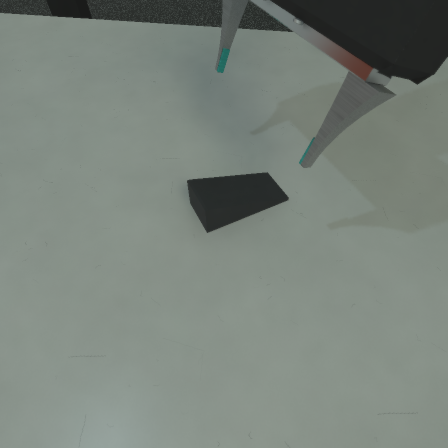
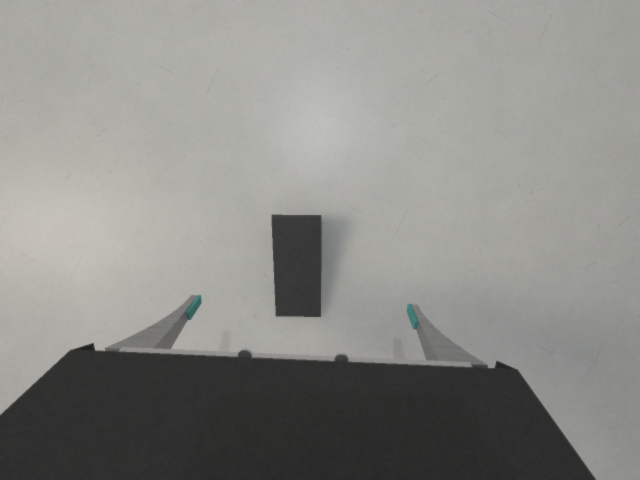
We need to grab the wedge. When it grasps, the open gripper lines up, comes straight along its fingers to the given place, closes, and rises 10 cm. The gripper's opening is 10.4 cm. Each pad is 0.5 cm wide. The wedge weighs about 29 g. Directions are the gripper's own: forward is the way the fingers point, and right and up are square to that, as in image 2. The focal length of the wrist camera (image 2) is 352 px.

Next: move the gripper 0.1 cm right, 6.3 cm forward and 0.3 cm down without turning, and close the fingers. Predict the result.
It's held firmly, and lifts cleanly.

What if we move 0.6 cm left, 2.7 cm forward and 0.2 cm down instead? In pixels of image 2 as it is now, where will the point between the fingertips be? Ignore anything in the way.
(296, 282)

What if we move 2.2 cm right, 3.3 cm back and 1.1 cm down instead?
(348, 368)

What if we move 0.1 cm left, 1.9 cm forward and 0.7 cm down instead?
(304, 295)

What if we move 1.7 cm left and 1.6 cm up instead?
(269, 272)

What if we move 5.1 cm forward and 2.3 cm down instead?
(308, 293)

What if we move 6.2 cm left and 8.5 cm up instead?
(160, 122)

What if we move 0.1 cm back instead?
(303, 304)

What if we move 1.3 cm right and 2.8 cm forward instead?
(328, 279)
